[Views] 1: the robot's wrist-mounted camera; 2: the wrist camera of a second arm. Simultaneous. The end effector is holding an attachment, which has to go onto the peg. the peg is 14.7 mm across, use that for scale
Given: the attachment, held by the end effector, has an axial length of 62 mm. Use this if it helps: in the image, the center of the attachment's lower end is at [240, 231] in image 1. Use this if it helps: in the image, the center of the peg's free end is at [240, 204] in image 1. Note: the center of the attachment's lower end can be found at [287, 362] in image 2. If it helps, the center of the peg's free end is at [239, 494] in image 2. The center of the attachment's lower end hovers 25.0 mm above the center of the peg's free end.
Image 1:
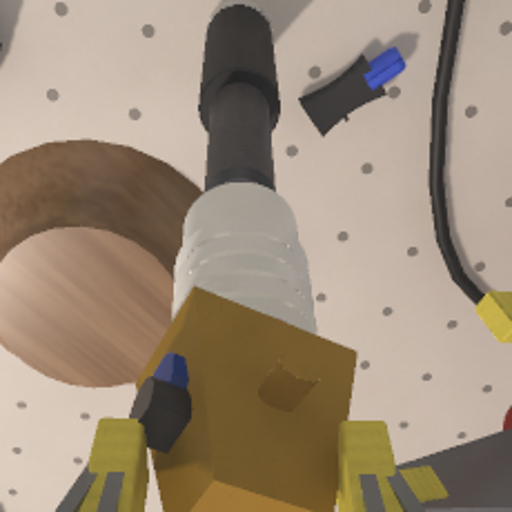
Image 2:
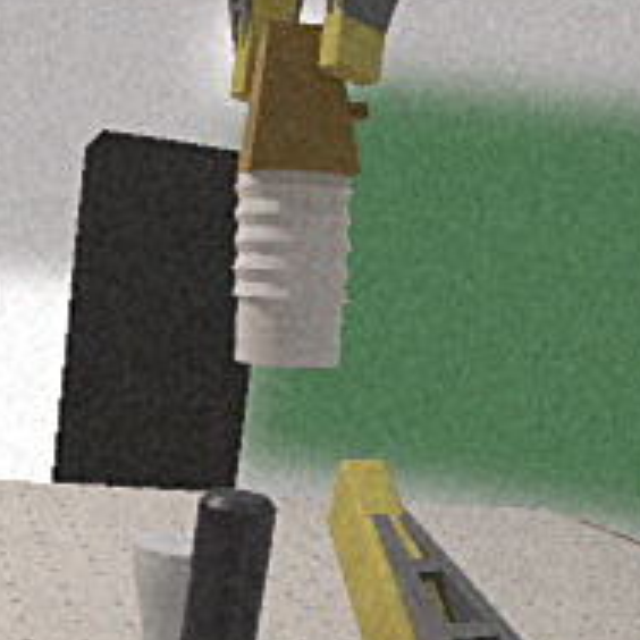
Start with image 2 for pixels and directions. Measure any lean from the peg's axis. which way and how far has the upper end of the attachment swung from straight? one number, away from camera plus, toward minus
-4°
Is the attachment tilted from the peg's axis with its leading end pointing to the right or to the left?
right
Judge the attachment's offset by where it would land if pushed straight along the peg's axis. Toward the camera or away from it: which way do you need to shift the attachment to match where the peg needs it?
Toward
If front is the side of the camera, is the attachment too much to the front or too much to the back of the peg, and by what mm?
Too much to the back, 4 mm.
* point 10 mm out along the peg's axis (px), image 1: [240, 227]
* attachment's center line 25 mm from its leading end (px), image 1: [243, 324]
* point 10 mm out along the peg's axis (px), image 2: [246, 441]
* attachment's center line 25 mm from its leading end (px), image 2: [292, 227]
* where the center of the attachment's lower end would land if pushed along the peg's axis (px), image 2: [269, 494]
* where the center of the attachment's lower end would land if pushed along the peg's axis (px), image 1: [239, 171]
